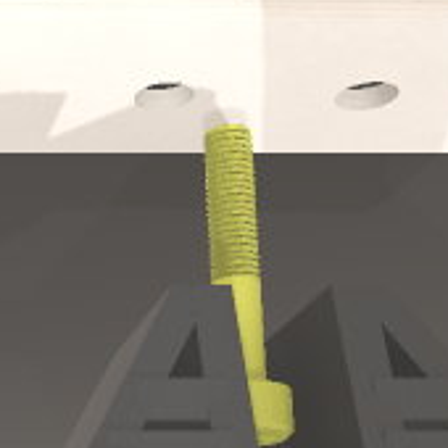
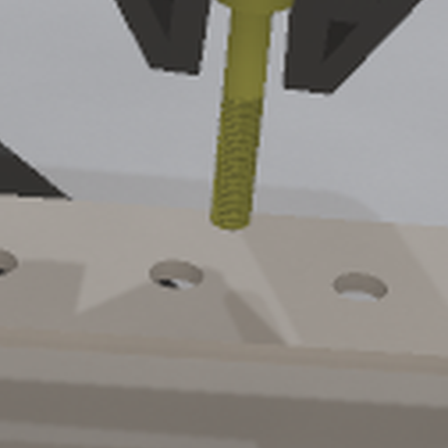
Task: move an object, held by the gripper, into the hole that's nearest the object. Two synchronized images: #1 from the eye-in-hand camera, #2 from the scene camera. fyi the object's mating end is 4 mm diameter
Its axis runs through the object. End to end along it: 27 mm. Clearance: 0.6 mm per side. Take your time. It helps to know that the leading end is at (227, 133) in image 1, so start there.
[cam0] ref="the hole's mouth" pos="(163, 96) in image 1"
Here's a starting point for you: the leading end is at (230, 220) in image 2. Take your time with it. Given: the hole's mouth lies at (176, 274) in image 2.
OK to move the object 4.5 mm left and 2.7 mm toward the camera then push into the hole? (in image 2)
Yes. It's already straight, so go ahead.
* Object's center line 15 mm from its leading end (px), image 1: (236, 297)
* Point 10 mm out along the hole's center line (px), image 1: (168, 200)
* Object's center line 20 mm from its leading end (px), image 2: (250, 28)
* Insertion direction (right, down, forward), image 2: [-0.11, 0.90, 0.43]
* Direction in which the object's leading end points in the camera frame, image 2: [-0.11, 0.90, 0.43]
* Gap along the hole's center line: 4.8 mm
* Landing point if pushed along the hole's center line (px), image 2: (225, 264)
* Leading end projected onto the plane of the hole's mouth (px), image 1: (224, 83)

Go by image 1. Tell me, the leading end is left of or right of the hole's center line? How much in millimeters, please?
Right, 5.1 mm

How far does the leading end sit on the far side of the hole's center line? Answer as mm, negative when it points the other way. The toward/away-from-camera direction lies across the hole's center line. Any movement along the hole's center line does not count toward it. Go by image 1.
-1.2
